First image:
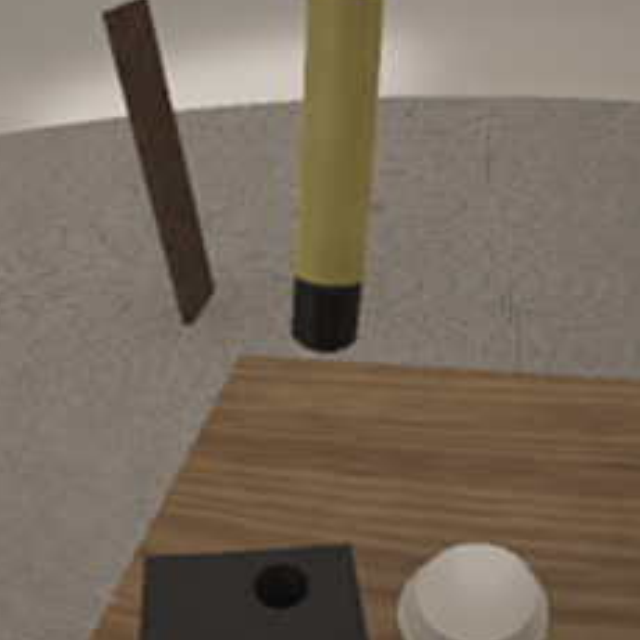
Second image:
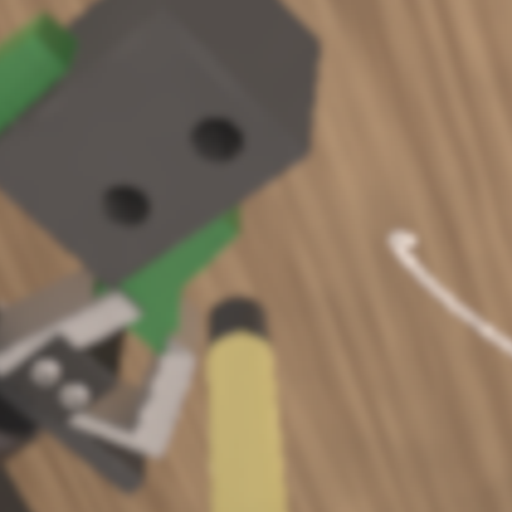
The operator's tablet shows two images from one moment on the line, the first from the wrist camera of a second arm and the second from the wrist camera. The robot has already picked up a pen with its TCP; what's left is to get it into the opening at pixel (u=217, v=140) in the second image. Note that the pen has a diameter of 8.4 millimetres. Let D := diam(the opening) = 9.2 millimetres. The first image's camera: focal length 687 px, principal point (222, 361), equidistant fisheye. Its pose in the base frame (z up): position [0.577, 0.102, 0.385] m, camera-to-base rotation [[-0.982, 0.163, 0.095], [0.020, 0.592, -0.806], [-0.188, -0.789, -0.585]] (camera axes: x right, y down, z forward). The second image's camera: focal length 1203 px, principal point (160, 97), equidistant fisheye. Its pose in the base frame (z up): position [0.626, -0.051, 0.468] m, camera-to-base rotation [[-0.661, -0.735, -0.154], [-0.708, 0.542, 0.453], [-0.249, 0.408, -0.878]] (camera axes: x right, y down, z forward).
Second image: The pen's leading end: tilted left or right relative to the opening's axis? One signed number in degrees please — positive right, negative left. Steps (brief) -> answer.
Leading end at (237, 315)
30 mm back along its center line: (246, 471)
If it were straight, that would be at (207, 476)
The difference has a component of 36.7 px right
At about 8.45 px/mm, that's 36.7 / 8.45 = 4.3 mm
Its tail end leans asin(4.3 / 30) = 8° that way, so its leading end points left
Final answer: -8
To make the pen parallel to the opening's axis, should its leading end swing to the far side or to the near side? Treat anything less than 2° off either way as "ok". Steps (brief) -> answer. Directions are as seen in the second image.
Leading end at (237, 315)
30 mm back along its center line: (246, 471)
If it were straight, that would be at (207, 476)
The difference has a component of 10.3 px to the near side
At about 5.56 px/mm, that's 10.3 / 5.56 = 1.9 mm
Its tail end leans asin(1.9 / 30) = 4° that way, so its leading end points to the far side
Final answer: near side
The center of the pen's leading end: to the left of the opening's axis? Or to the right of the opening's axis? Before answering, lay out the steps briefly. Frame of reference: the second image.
Leading end at (237, 315), opening at (217, 140)
Gap along the axis ≈ 43.8 mm
Pushed straight in, it lands at (266, 145)
Its miss has a component of 49.7 px right
Scale that way ≈ 5.97 px/mm
Offset = 49.7 / 5.97 = 8.3 mm
Final answer: right
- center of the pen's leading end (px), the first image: (323, 341)
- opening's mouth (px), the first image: (281, 585)
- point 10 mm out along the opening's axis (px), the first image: (281, 548)
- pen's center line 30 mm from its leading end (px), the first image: (340, 100)
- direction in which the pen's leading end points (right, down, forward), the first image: [-0.01, 0.88, 0.48]
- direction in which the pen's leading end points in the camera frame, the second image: [0.01, -0.47, 0.88]
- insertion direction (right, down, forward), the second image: [0.16, -0.50, 0.85]
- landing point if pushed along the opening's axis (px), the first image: (313, 555)
